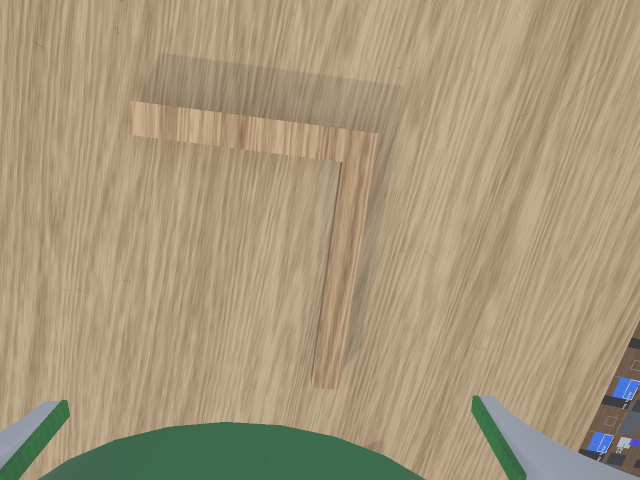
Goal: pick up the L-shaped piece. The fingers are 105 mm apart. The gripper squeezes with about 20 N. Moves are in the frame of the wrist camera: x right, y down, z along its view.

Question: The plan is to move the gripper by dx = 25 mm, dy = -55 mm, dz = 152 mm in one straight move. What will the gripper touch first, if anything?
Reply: Nothing

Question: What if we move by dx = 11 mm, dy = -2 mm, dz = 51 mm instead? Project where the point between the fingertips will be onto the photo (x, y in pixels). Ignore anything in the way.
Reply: (315, 347)

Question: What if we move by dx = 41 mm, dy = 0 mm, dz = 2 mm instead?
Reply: (425, 402)

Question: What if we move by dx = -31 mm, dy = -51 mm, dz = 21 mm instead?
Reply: (178, 216)

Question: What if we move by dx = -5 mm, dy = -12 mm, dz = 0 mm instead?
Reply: (251, 360)

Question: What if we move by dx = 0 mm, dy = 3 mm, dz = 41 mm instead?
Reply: (285, 369)

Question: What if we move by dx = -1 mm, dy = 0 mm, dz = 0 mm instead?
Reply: (268, 405)

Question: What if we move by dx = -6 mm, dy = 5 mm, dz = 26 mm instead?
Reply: (264, 390)
